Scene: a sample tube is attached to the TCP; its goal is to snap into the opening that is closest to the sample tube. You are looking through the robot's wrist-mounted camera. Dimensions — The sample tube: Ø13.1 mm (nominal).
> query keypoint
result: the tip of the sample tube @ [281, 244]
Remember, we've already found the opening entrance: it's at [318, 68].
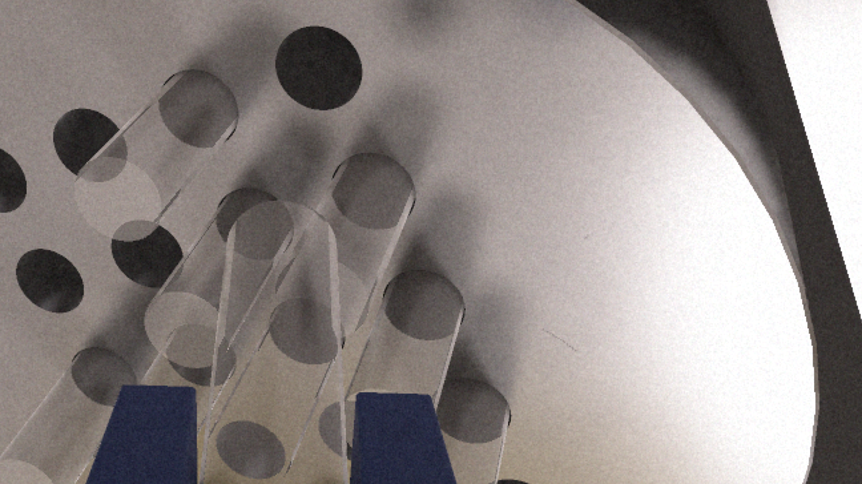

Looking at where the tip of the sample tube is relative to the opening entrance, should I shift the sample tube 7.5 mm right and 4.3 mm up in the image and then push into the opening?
No. That move goes the wrong way. Swing the sample tube's back end 15.6° left, pivoting on its tip. Move the sample tube 7.5 mm left and 4.3 mm up in the image. Then guide it straight in.
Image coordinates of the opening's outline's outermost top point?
[319, 26]
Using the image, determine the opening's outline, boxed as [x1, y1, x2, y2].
[275, 26, 362, 110]
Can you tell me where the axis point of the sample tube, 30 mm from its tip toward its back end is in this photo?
[276, 405]
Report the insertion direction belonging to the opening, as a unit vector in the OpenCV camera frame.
[0.29, -0.45, 0.85]
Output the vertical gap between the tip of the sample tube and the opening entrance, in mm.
44.8 mm
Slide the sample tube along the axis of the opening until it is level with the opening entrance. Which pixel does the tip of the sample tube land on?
[365, 100]
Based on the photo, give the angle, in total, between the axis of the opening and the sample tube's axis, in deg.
15.6°
